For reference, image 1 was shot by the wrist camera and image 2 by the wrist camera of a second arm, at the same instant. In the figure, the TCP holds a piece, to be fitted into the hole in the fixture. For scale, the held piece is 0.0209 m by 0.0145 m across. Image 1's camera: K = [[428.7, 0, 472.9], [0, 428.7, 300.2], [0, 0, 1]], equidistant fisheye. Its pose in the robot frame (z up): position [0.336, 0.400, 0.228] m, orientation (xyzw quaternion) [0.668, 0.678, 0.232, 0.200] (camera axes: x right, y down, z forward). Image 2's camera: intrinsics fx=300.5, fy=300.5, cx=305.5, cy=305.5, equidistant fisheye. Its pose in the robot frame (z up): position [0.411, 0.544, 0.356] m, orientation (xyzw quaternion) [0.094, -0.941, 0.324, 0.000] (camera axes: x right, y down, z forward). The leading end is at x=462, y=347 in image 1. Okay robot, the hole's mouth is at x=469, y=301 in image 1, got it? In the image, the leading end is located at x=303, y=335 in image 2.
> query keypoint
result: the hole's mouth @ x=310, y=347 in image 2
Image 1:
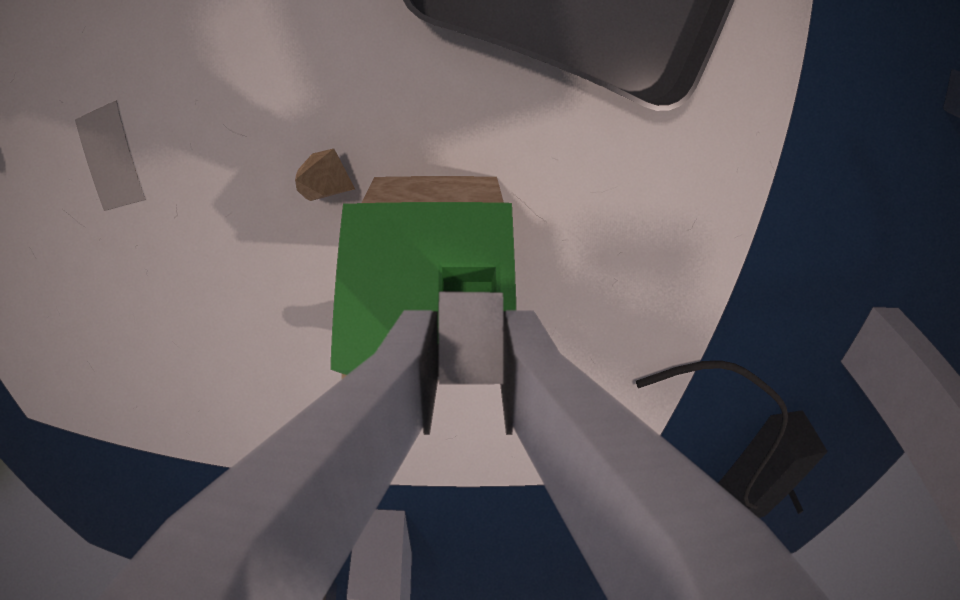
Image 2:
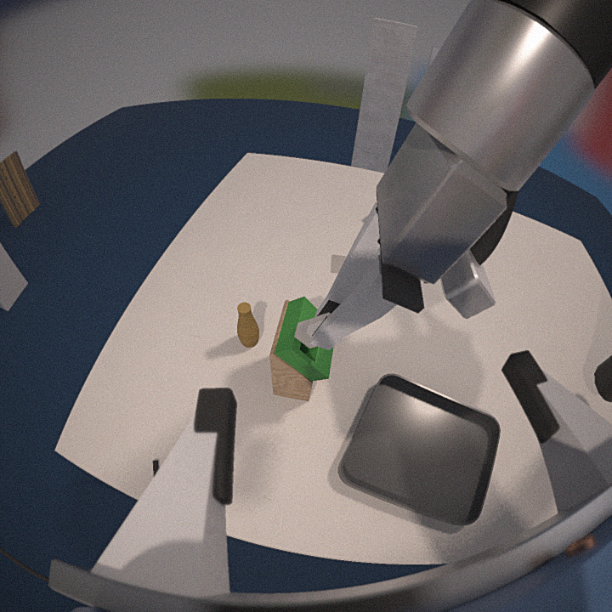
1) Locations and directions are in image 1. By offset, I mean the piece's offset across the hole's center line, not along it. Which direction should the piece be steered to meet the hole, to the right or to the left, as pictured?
It should be steered to the right.
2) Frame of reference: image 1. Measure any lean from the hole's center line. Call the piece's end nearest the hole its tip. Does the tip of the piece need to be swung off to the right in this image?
Yes.
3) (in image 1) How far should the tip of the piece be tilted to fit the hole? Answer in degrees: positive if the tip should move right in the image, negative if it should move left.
+2°
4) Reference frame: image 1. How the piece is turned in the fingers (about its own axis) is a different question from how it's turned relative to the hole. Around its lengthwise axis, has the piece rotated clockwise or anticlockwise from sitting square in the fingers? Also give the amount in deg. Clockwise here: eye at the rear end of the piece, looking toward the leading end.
0 deg
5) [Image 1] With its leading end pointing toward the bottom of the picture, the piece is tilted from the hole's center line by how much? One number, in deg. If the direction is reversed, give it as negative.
-5
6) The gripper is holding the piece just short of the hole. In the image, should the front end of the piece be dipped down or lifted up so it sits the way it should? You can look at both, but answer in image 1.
down
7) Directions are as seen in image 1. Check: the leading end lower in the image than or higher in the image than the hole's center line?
Lower
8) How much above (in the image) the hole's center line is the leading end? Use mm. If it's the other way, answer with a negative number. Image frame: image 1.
-15.5
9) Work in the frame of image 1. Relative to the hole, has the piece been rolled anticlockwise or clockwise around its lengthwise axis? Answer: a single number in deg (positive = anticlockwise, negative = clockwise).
0
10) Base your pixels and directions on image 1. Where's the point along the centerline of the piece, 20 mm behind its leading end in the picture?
x=466, y=342
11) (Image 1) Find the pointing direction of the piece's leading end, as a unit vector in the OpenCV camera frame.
[-0.08, 0.17, 0.98]
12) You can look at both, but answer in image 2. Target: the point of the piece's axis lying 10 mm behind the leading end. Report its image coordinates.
x=312, y=333
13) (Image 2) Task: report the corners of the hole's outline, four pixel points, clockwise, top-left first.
x=304, y=332, x=319, y=345, x=316, y=362, x=300, y=349
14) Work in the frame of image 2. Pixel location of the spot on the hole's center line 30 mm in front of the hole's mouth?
x=337, y=341
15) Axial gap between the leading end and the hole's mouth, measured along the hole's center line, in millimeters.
3.7 mm
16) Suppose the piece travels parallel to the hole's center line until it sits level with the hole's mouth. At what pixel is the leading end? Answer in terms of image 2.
x=300, y=336
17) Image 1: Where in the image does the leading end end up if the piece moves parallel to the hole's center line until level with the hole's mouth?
x=462, y=349
